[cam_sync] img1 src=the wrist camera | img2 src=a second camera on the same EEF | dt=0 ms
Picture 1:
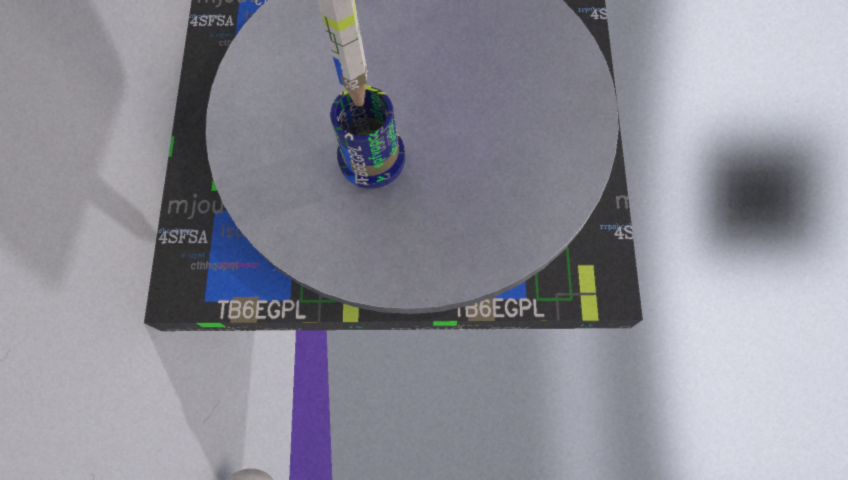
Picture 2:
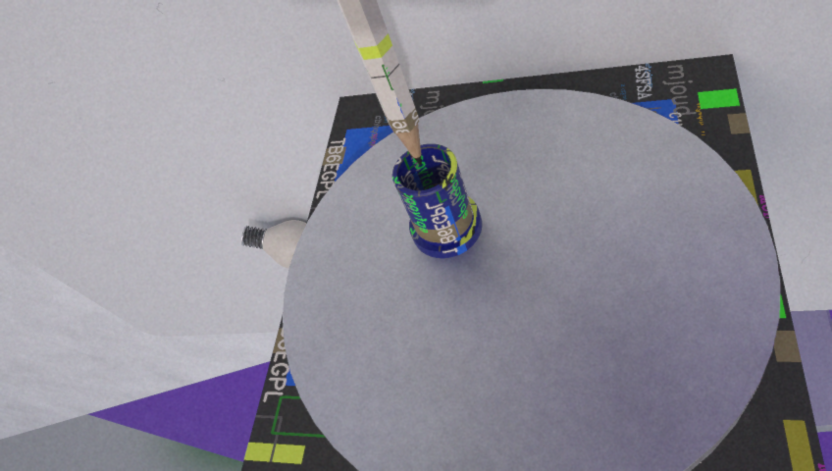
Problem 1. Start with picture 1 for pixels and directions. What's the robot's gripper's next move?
It's lined up and straight, so guide it straight in.
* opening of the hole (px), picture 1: [361, 111]
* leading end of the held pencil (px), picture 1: [360, 110]
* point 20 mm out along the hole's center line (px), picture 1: [352, 73]
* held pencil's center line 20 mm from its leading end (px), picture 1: [352, 70]
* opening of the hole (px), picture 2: [423, 168]
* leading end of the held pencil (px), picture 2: [420, 164]
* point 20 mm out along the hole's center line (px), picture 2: [404, 119]
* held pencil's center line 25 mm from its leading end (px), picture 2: [395, 100]
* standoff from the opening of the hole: 1.9 mm
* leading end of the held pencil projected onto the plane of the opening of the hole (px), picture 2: [422, 168]
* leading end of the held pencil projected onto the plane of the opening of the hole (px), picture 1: [361, 113]
